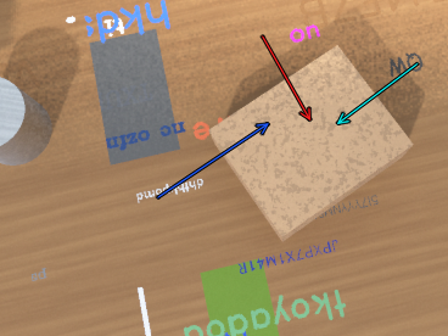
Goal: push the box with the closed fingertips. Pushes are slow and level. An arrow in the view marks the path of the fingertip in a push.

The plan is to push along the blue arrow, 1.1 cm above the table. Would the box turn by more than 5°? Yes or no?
Yes
